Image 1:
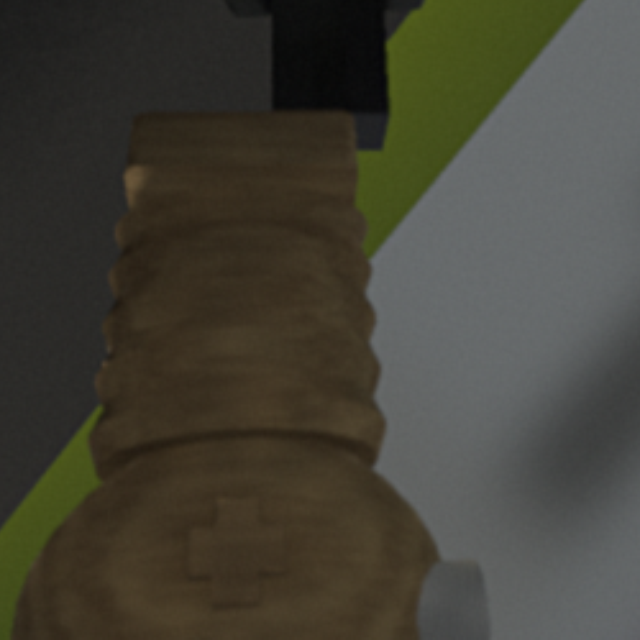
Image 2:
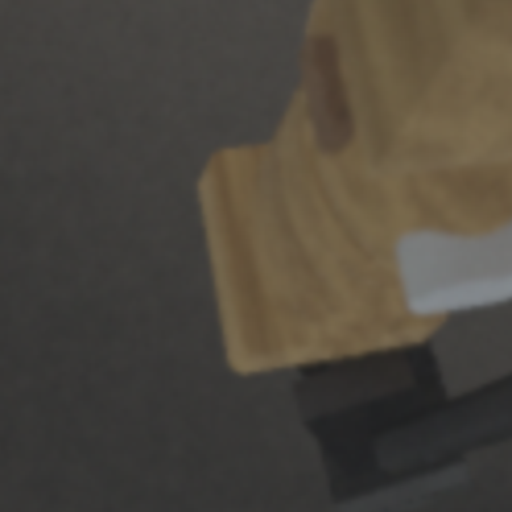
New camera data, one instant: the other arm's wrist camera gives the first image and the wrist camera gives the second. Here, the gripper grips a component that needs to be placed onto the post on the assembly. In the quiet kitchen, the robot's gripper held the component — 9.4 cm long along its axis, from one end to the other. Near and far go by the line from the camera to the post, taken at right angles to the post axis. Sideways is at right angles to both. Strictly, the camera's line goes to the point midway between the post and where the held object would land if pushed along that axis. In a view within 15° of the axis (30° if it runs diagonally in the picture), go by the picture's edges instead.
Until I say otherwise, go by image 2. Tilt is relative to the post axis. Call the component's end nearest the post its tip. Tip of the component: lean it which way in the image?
Right
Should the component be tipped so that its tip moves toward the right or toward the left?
Its tip should move toward the right.
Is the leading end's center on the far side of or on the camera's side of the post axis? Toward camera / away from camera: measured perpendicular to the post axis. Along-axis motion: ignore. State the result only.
Far side
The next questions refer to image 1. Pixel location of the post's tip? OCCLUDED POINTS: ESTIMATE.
(329, 134)
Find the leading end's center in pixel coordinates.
(244, 177)
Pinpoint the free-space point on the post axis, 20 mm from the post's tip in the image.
(333, 285)
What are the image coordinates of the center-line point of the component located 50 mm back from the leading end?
(237, 604)
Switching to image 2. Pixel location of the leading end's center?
(314, 258)
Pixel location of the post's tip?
(343, 348)
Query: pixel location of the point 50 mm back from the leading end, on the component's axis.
(418, 102)
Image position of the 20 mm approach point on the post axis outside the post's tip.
(324, 313)
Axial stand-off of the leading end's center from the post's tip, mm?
5.6 mm
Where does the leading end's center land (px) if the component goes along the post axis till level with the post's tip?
(320, 269)
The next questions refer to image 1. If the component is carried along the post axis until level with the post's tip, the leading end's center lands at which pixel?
(245, 137)
